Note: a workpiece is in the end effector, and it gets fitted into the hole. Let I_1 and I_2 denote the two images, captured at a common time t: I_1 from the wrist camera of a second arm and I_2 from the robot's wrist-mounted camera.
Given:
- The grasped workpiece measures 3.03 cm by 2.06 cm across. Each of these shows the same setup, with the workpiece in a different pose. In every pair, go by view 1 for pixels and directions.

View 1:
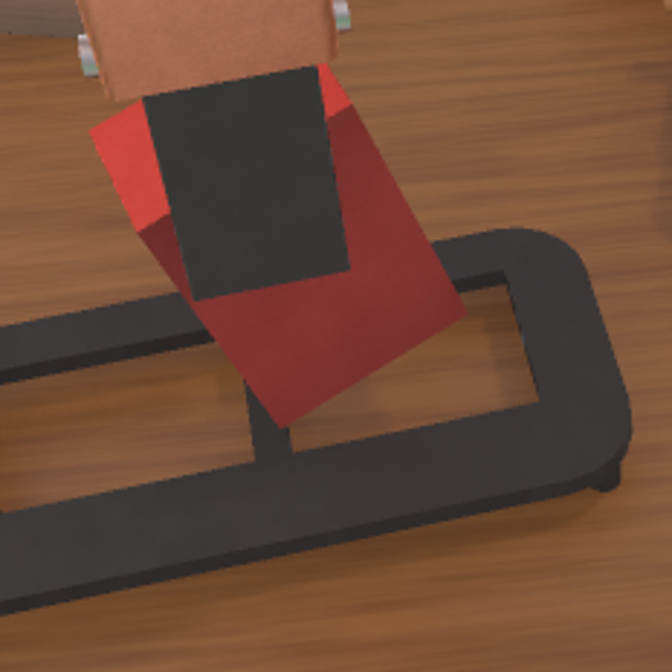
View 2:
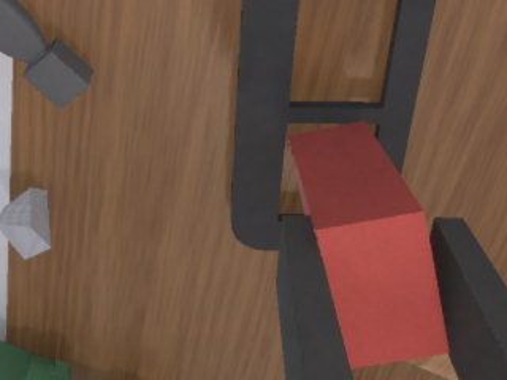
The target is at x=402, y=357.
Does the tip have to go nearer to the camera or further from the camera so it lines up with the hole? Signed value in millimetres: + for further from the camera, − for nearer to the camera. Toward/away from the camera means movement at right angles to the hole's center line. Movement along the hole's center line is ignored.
1
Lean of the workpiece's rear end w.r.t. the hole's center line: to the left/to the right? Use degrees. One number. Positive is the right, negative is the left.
-14
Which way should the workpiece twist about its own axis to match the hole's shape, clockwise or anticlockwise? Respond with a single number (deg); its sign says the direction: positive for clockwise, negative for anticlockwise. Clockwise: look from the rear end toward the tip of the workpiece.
14
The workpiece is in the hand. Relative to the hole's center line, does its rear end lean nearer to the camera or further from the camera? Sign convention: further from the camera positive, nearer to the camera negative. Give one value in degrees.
-4

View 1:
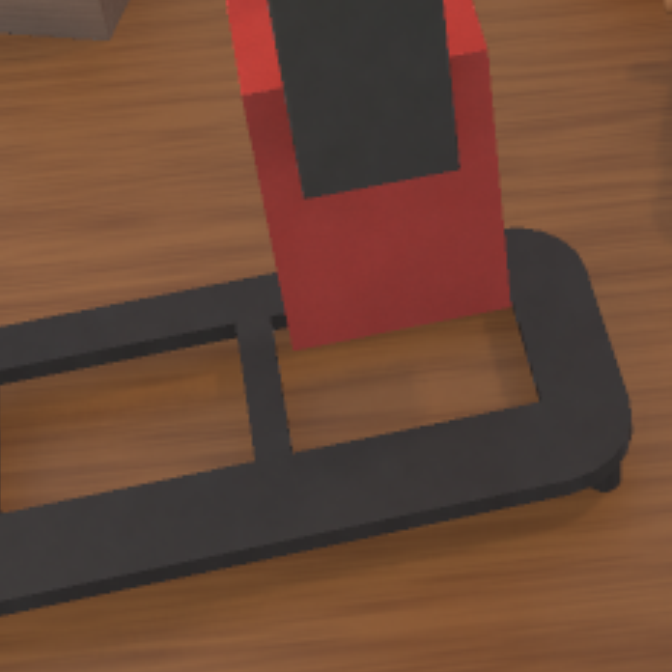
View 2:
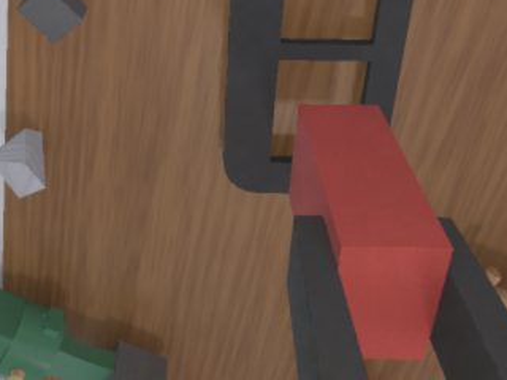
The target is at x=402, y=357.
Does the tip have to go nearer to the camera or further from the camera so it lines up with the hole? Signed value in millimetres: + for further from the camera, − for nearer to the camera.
0
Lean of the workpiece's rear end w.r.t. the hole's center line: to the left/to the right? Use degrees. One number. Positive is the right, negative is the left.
0
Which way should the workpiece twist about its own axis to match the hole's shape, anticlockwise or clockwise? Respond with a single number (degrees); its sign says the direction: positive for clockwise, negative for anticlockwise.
0
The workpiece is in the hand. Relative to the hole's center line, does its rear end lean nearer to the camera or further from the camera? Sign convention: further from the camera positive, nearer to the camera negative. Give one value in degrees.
0

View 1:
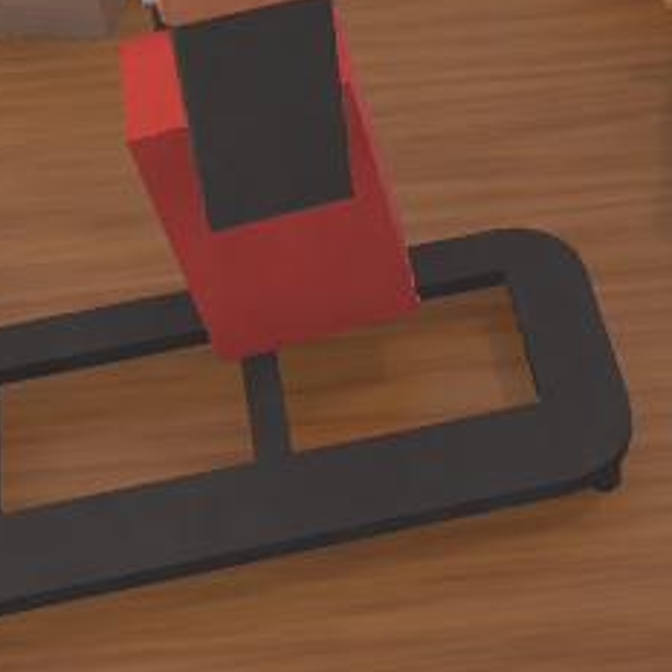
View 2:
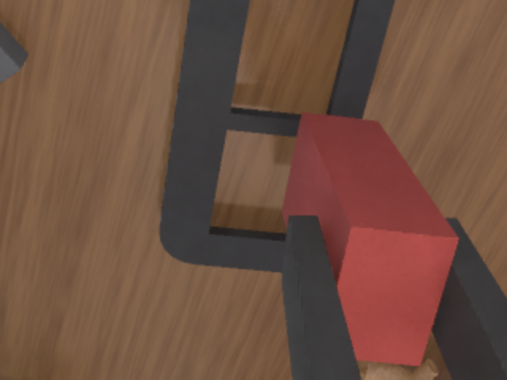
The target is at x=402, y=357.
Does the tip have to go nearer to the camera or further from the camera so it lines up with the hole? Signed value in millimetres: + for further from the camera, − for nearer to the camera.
-15
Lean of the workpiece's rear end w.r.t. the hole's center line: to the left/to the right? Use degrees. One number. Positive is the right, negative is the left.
-6
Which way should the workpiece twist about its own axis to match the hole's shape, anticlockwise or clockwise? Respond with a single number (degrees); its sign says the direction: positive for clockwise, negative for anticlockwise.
-1
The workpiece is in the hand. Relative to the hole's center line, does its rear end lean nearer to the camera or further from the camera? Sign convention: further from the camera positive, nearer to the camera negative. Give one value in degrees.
0

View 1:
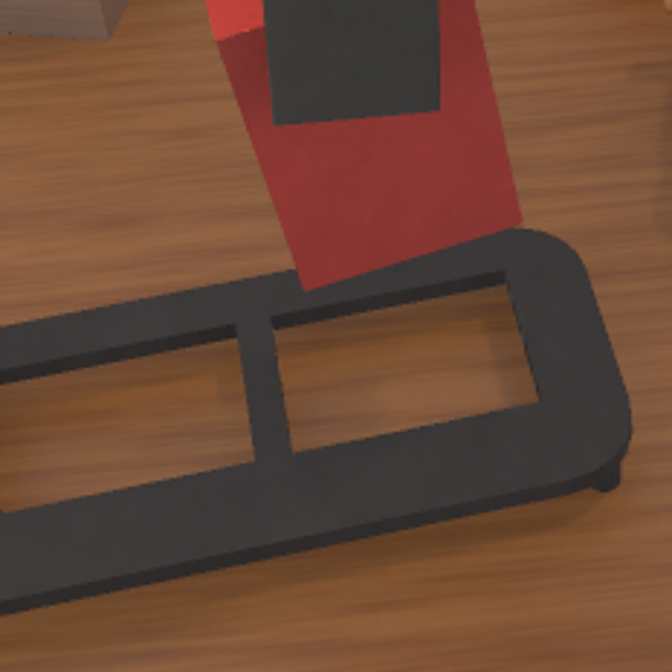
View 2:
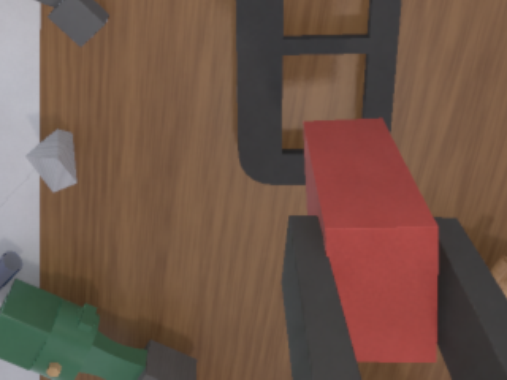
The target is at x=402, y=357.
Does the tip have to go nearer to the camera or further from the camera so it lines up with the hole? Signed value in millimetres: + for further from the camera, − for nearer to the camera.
0
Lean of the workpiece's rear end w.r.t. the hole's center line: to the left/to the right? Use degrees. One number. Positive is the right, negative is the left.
-5
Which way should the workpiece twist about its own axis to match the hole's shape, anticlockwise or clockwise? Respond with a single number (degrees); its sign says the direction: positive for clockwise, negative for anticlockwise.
3
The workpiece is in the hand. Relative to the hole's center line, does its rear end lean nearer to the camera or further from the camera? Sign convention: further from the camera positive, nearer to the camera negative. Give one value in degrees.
-3

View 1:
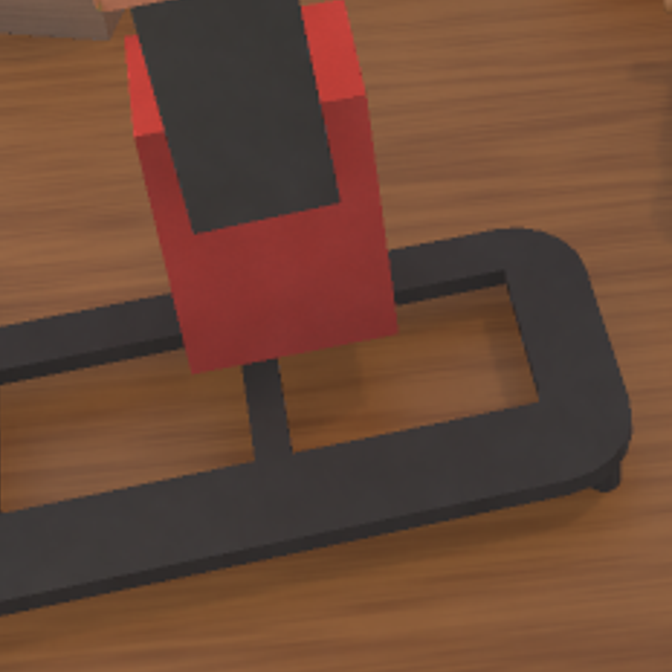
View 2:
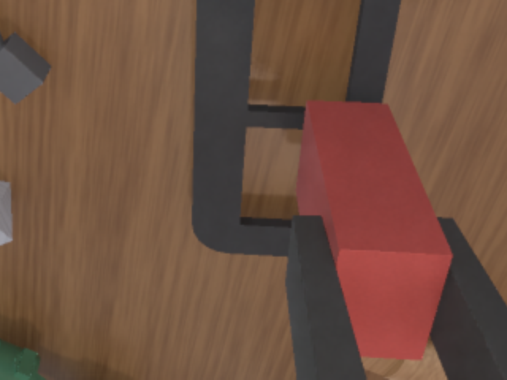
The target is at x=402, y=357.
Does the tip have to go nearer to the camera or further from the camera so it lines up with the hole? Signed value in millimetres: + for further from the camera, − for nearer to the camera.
-11
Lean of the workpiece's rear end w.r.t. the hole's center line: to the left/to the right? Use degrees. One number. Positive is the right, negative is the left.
0
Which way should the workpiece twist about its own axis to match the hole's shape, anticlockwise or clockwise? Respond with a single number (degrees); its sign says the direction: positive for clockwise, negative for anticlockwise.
0
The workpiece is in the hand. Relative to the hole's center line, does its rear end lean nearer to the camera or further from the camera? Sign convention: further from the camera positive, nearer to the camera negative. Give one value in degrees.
0
